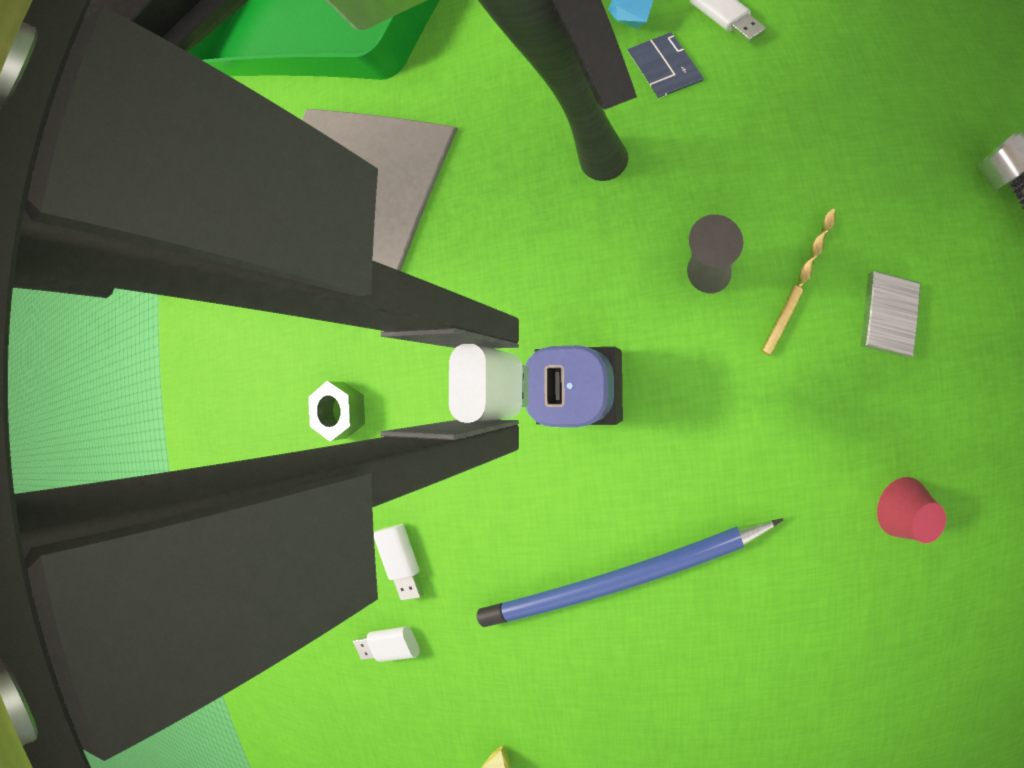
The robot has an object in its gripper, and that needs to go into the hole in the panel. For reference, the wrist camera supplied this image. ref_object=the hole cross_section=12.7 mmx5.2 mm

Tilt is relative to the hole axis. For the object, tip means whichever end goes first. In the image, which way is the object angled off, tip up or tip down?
Tip down

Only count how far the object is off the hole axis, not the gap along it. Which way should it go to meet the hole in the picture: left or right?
Right

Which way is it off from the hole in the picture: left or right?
Left
